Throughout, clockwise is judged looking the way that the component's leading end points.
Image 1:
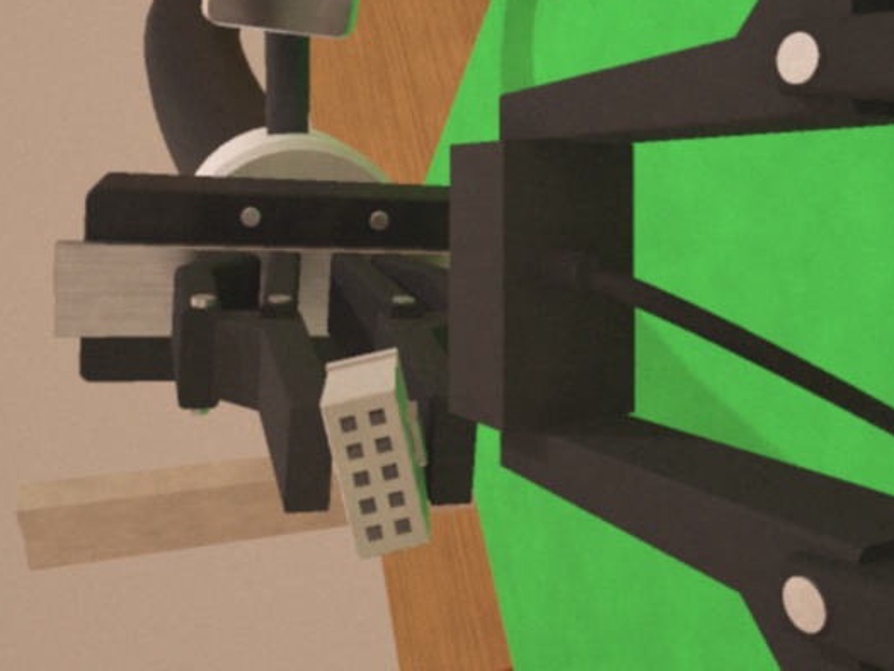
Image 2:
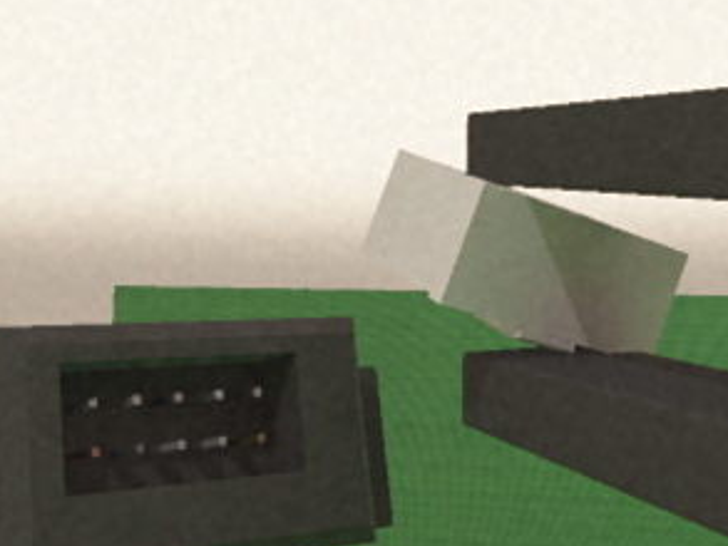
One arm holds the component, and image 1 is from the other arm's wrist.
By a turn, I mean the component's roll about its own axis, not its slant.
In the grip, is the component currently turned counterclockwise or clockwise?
clockwise
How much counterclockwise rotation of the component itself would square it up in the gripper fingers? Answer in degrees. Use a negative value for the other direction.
16
